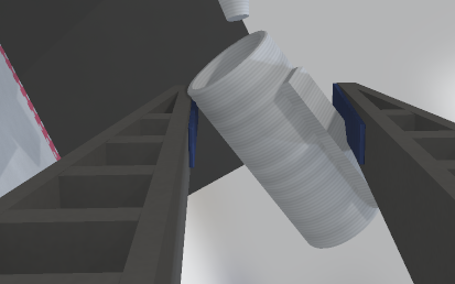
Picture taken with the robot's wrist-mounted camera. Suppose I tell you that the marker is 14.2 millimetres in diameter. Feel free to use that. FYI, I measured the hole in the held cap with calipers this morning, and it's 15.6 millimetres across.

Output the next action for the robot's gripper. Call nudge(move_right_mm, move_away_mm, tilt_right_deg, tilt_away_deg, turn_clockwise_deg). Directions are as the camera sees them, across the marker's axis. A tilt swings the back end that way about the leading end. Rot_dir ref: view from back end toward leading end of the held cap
nudge(3.8, 3.0, -25, -23, 0)
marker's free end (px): [237, 17]
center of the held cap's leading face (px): [226, 60]
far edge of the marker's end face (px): [238, 20]
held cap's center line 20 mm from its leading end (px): [291, 144]
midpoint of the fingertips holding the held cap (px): [265, 100]
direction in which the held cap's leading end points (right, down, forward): [-0.61, -0.78, -0.14]
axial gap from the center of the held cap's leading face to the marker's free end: 8 mm
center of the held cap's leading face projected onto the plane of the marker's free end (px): [217, 18]
